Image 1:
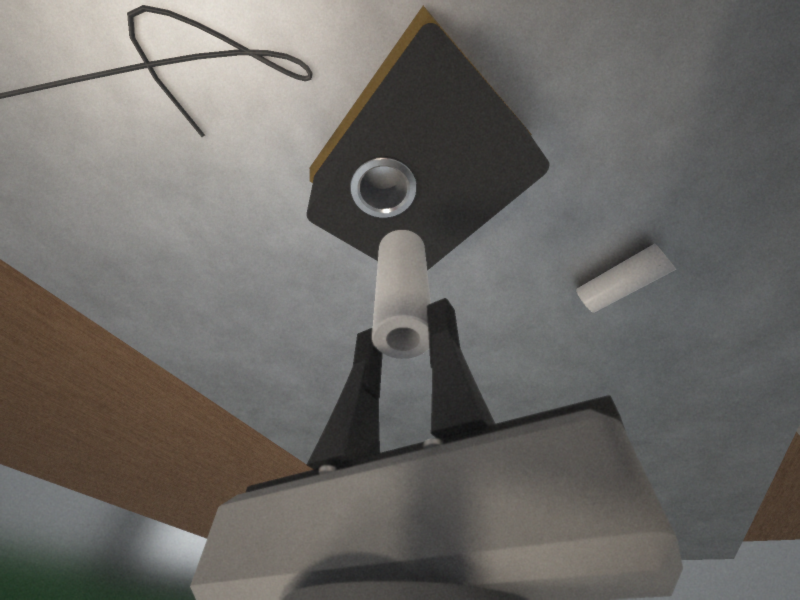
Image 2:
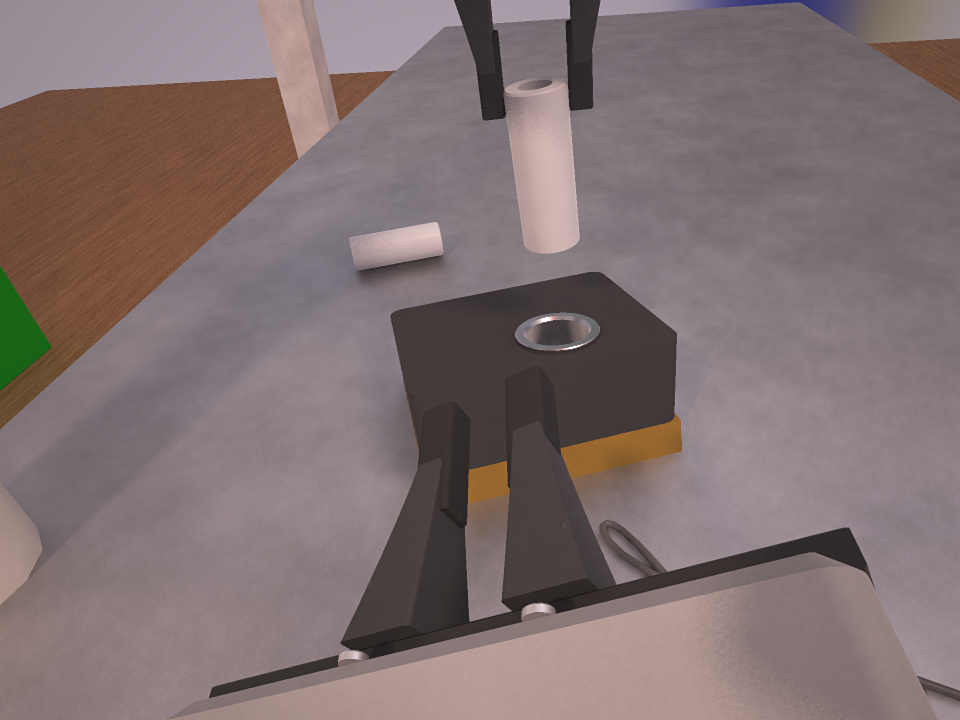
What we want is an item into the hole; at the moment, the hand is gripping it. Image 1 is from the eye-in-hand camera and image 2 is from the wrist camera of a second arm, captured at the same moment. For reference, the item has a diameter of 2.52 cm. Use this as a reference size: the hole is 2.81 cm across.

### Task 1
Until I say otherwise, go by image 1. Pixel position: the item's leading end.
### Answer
(401,250)
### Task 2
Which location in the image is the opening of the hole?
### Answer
(383,190)
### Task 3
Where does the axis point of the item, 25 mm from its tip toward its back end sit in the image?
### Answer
(402,277)
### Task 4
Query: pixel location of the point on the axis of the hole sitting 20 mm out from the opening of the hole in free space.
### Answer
(384,210)
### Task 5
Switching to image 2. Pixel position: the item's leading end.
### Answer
(551,240)
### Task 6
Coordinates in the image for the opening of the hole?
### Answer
(557,329)
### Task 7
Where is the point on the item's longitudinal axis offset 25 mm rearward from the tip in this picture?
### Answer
(545,187)
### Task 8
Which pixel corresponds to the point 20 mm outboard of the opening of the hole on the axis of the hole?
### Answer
(554,289)
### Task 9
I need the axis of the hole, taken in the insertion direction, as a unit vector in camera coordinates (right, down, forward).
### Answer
[0.12, 0.88, 0.47]
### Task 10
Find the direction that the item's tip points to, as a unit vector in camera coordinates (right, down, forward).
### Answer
[0.17, 0.79, 0.59]
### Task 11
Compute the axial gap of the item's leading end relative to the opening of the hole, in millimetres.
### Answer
37.4
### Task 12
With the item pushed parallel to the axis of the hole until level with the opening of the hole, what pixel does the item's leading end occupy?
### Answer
(556,314)
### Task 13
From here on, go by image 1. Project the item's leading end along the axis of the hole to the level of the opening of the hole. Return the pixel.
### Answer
(398,210)
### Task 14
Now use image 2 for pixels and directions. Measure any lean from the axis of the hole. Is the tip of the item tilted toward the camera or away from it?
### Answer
away
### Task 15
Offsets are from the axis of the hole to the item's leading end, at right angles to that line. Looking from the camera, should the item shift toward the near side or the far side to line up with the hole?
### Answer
Near side
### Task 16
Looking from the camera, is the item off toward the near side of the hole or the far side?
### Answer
Far side
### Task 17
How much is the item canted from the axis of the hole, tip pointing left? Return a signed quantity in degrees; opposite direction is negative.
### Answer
-2
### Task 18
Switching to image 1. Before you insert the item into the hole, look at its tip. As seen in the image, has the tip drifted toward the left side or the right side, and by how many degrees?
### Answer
The right side, 3 degrees
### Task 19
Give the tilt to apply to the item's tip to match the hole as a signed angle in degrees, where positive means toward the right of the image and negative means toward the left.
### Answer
-3°
